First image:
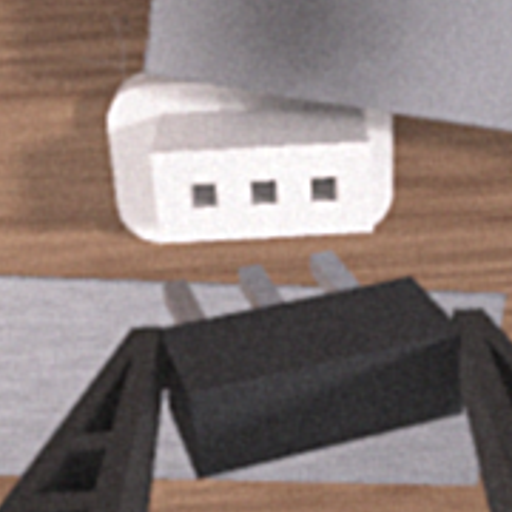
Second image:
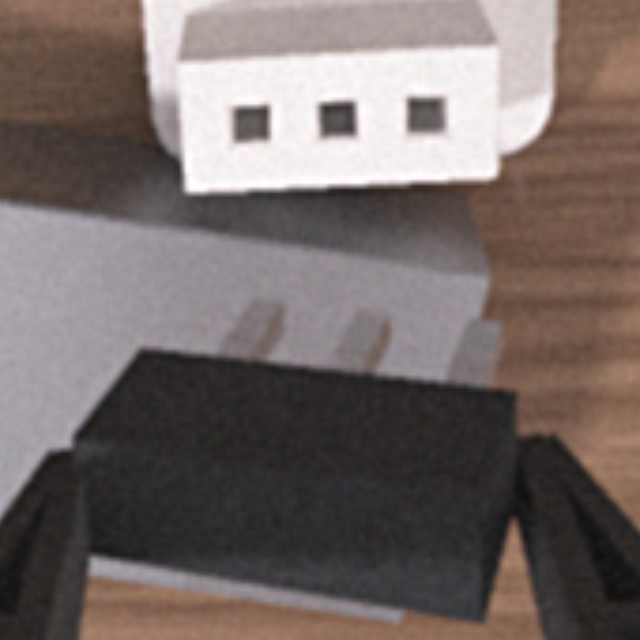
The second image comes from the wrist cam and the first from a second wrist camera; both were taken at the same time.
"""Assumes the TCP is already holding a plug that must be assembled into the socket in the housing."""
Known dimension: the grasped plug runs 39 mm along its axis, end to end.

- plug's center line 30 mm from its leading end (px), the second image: (299, 473)
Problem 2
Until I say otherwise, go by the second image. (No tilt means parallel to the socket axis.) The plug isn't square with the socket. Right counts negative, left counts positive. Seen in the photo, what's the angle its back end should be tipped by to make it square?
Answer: -17°
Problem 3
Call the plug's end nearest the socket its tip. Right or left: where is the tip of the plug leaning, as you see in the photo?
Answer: right
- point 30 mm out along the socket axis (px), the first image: (261, 262)
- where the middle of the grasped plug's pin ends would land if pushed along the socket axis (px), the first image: (254, 163)
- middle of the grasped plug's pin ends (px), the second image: (374, 324)
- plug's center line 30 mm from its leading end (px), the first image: (311, 370)
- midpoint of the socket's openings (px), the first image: (263, 194)
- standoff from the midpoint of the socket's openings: 47.6 mm
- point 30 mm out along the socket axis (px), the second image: (351, 206)
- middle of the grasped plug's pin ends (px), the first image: (249, 276)
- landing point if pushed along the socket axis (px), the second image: (350, 165)
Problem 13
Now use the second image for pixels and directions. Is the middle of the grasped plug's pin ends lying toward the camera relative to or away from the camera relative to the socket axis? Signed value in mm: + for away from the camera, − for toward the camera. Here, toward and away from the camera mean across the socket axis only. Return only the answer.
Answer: 6.7
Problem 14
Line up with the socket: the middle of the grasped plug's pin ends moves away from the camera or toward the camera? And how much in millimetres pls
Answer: toward, 6.7 mm
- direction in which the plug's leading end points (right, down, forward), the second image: [0.36, -0.40, 0.84]
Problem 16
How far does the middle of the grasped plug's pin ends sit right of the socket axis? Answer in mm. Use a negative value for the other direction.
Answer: 0.6
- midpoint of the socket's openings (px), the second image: (338, 120)
